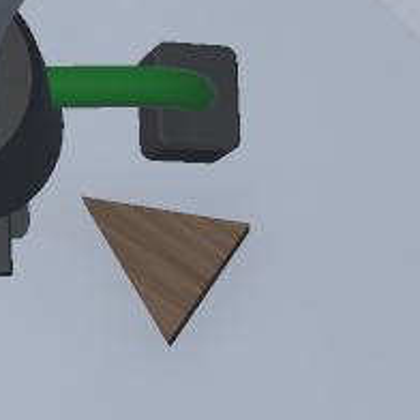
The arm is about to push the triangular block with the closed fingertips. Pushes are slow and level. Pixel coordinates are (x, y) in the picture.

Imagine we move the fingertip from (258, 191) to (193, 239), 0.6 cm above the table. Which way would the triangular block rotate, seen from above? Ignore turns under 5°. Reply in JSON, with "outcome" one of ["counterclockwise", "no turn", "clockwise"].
{"outcome": "clockwise"}
